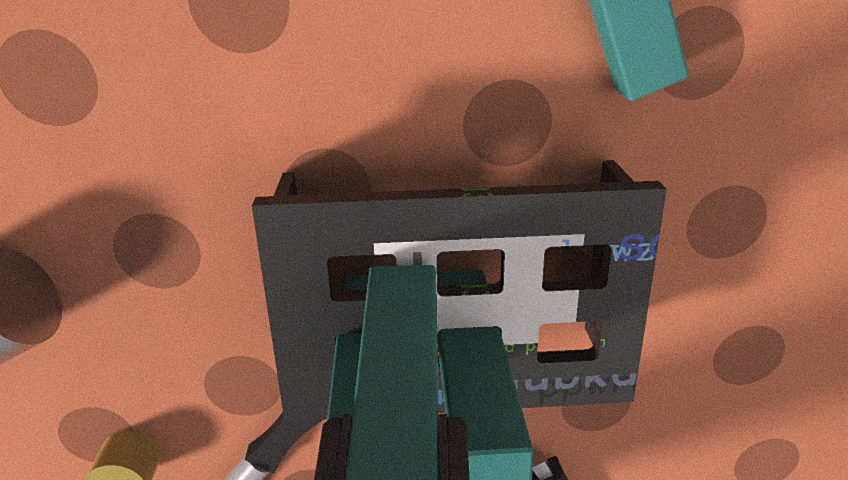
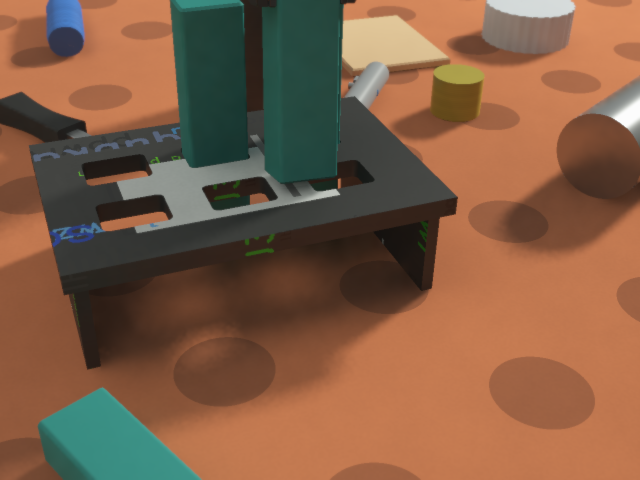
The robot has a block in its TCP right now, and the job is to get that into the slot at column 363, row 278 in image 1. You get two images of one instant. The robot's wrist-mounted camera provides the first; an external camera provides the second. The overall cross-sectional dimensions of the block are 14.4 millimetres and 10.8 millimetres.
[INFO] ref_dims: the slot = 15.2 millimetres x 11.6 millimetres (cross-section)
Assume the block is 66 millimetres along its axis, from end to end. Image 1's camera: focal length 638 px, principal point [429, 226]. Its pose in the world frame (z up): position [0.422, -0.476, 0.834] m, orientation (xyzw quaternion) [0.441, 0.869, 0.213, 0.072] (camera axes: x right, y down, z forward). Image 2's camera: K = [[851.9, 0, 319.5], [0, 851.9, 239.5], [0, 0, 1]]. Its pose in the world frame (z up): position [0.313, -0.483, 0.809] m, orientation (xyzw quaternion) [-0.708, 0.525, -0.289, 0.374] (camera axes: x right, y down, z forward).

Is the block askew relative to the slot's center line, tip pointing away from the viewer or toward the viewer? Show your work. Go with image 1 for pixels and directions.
Tip at [403, 282]
30 mm back along its center line: [398, 390]
If it were straight, that would be at [408, 368]
The difference has a component of 24.5 px away from the viewer
At about 4.38 px/mm, that's 24.5 / 4.38 = 5.6 mm
Its rear end leans asin(5.6 / 30) = 11° that way, so its tip points toward the viewer
So: Toward
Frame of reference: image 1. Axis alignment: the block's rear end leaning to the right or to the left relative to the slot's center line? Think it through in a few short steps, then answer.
Tip at [403, 282]
30 mm back along its center line: [398, 390]
If it were straight, that would be at [408, 368]
The difference has a component of 9.1 px to the left
At about 5.5 px/mm, that's 9.1 / 5.5 = 1.7 mm
Its rear end leans asin(1.7 / 30) = 3° that way, so its tip points to the right
So: Left
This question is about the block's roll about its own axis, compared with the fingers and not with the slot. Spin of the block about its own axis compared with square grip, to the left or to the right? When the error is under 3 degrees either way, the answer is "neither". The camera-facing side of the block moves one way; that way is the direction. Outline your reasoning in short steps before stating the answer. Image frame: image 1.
Across its tip, its midline runs from [373, 283] to [433, 281]
Square in the fingers, that would run from [373, 282] to [433, 282]
So it's rolled about 1° to the left
So: neither
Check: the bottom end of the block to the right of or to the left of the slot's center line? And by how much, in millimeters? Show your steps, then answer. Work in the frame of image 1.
Tip at [403, 282], slot at [363, 278]
Gap along the axis ≈ 1.5 mm
Pushed straight in, it lands at [403, 279]
Its miss has a component of 40.5 px to the right
Scale that way ≈ 4.49 px/mm
Offset = 40.5 / 4.49 = 9.0 mm
So: Right, 9.0 mm
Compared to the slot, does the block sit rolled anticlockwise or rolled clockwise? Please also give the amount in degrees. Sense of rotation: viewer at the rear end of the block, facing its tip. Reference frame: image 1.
Anticlockwise, 1 degree
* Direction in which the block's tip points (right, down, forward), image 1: [0.00, -0.59, 0.80]
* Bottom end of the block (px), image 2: [300, 174]
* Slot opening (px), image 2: [337, 175]
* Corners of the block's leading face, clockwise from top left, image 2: [266, 172], [318, 165], [334, 177], [281, 184]
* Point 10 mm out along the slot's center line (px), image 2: [338, 137]
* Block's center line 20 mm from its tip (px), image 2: [300, 89]
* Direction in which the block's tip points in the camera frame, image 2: [-0.01, 0.92, 0.38]
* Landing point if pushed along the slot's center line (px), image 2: [300, 180]
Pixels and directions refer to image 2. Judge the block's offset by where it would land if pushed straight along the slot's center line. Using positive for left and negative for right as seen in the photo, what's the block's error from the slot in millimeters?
+8.6 mm
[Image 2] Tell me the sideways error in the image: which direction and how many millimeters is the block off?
Left, 8.6 mm
